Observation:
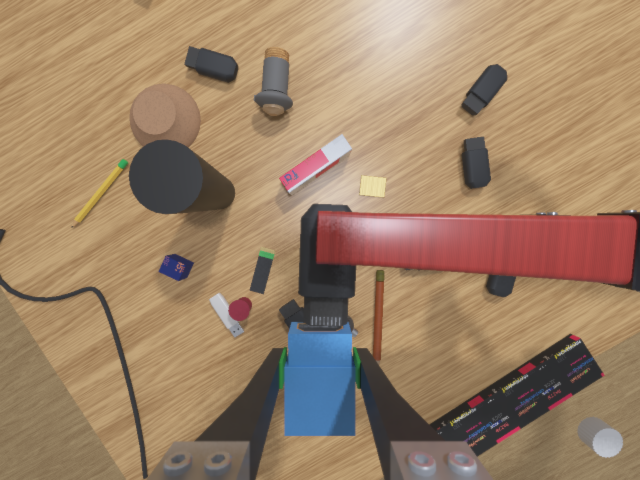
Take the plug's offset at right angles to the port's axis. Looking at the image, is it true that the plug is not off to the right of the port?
No
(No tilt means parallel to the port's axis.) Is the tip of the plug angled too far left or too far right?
Too far left
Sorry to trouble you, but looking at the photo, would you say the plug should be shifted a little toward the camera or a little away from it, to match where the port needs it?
away
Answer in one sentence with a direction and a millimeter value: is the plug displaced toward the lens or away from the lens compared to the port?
It is displaced 3 mm toward the lens.
